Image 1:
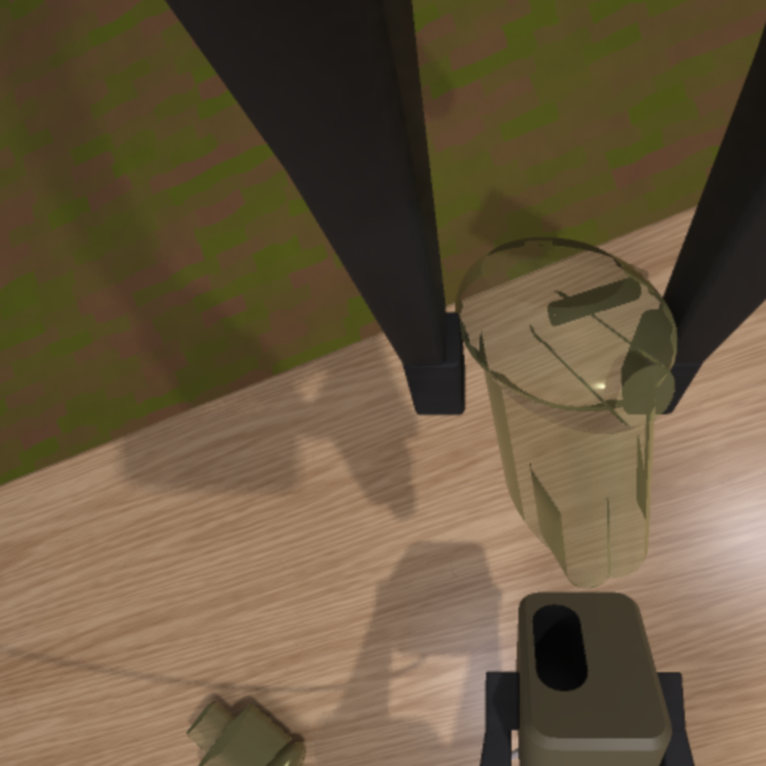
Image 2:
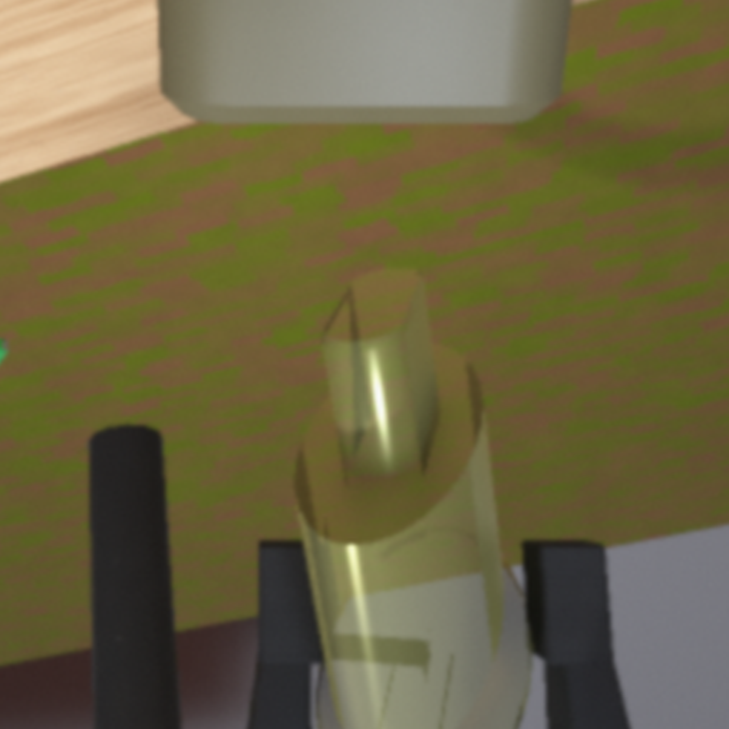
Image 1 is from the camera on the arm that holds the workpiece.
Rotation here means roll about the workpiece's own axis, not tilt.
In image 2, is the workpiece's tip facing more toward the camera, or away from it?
Toward
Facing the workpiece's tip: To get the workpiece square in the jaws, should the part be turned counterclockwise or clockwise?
Counterclockwise
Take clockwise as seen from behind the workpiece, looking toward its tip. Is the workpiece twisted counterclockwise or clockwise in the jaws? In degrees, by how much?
18 degrees counterclockwise
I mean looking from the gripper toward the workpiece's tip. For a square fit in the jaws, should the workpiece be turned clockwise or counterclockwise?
Clockwise
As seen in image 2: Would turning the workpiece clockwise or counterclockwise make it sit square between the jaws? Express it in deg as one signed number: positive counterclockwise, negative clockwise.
18
